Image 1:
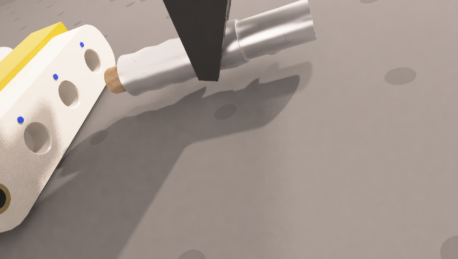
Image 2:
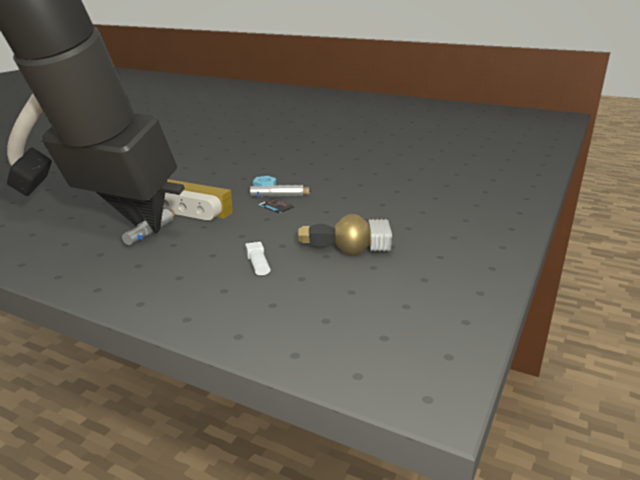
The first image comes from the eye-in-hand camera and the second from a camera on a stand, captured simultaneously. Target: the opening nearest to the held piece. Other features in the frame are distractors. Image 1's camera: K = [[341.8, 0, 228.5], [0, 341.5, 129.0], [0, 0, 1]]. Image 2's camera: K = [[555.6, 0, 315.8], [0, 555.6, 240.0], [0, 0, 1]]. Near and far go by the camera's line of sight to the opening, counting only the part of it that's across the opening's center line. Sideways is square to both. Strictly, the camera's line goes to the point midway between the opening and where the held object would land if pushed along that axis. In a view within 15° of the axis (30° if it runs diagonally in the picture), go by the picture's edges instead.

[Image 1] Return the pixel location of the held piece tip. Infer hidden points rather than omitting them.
(112, 81)

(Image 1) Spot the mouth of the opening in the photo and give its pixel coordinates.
(69, 94)

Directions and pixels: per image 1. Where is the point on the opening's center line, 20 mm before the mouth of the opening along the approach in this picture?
(114, 80)

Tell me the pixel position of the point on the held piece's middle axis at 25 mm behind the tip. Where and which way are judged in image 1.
(174, 61)

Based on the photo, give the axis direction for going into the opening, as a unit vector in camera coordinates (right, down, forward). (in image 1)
[-0.93, 0.22, 0.30]

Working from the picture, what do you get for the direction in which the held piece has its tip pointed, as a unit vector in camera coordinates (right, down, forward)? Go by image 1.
[-0.93, 0.22, 0.30]

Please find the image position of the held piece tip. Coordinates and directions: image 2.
(171, 213)

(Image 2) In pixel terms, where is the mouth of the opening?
(182, 206)

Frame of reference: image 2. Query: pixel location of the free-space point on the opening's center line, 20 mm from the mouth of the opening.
(171, 213)

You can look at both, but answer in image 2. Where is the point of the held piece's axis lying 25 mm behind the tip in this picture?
(157, 221)

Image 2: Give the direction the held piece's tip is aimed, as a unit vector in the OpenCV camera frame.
[0.40, -0.40, 0.82]

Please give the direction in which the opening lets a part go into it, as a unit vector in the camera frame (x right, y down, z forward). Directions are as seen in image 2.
[0.40, -0.40, 0.82]

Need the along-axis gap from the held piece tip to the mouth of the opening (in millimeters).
19 mm

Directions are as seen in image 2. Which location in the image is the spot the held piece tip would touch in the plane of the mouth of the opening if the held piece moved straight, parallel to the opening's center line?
(182, 206)

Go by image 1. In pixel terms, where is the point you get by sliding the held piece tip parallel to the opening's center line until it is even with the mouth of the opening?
(69, 94)
